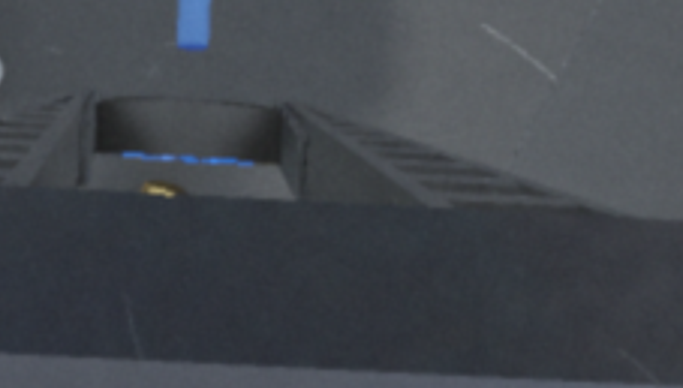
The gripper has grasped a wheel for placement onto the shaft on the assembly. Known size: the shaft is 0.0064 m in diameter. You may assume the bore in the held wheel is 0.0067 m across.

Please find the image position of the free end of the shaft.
[192, 46]
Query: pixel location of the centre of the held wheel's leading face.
[189, 106]
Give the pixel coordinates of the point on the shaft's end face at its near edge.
[192, 43]
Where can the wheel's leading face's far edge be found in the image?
[189, 112]
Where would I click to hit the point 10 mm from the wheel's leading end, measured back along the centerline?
[186, 153]
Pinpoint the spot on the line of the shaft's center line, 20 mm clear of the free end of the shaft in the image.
[188, 144]
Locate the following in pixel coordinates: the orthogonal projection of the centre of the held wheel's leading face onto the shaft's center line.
[190, 100]
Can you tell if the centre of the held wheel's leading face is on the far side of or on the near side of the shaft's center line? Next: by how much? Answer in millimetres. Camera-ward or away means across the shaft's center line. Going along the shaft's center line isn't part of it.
Hard to tell from this view: somewhere between 4 mm to the far side and 17 mm to the far side. I'd look again from closer, or from another side.
